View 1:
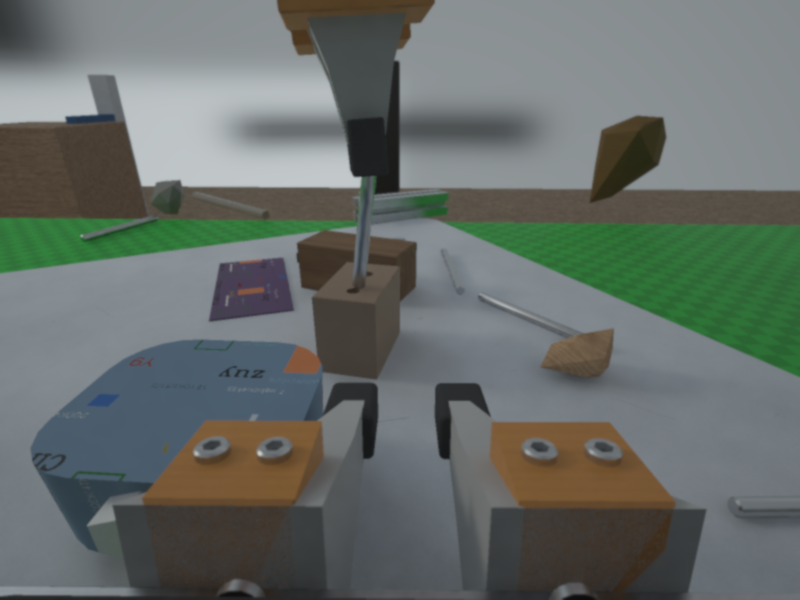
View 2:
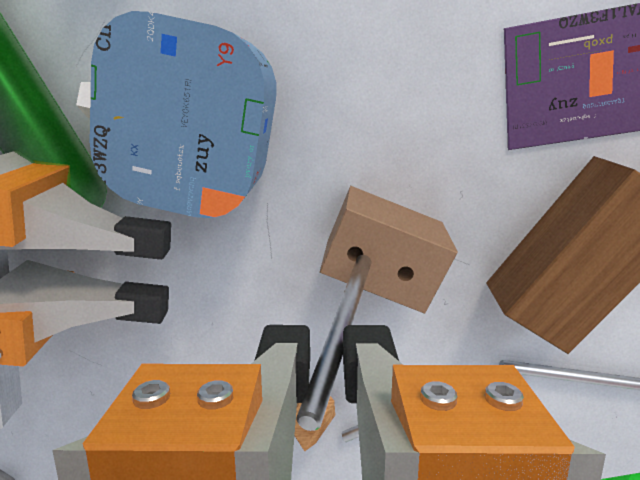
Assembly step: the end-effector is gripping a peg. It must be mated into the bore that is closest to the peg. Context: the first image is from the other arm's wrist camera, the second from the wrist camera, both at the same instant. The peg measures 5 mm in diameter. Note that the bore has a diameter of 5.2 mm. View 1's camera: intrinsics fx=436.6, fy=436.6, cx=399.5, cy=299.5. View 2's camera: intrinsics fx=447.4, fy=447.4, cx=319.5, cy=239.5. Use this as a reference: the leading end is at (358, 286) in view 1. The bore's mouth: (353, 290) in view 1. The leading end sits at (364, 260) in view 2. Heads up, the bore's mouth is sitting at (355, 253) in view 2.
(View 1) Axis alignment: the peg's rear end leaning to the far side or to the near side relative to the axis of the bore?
Near side

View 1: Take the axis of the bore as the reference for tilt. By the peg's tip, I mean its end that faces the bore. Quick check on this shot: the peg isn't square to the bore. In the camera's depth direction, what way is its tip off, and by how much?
Away from the camera, 8°

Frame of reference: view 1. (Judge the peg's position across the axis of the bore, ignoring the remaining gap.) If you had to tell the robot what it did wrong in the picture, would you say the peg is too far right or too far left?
I'd say it's too far right.

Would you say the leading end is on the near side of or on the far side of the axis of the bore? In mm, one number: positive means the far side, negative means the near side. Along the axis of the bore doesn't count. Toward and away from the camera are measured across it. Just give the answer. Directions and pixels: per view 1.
3.0

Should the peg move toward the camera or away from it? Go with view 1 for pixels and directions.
toward
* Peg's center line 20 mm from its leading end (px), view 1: (362, 238)
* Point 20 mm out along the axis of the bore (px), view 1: (350, 239)
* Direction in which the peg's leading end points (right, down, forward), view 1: [-0.13, 0.84, 0.53]
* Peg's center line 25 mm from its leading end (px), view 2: (349, 303)
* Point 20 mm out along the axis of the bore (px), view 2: (353, 279)
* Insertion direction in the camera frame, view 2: [0.10, -0.33, 0.94]
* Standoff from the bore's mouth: 0.5 mm
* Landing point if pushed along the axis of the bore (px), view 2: (364, 260)
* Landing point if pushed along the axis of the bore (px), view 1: (358, 287)

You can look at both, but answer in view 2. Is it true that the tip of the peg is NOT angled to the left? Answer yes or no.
yes

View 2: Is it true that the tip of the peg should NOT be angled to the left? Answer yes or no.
no
